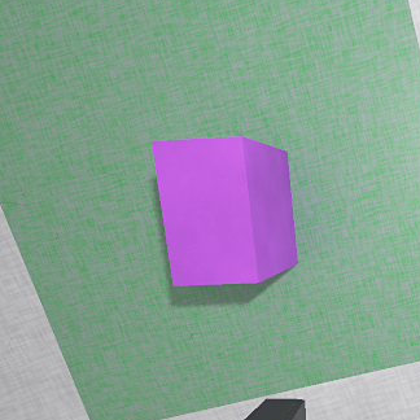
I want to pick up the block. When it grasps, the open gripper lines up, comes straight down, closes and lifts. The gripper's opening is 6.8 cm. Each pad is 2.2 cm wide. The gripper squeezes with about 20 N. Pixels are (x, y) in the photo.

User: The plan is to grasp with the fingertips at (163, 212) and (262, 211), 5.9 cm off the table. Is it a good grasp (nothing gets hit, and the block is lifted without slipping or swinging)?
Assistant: No
